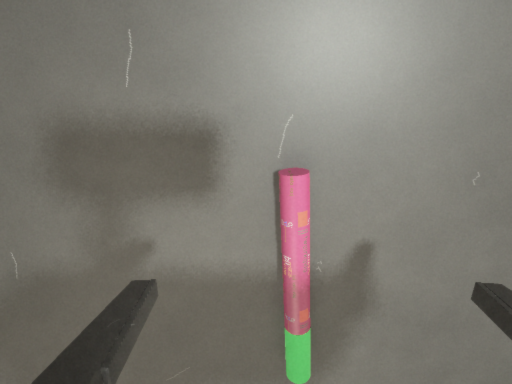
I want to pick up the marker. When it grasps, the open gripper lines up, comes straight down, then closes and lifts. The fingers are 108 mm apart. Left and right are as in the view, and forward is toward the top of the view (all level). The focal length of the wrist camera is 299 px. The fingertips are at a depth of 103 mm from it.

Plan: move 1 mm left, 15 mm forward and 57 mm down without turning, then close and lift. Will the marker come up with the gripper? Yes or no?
No
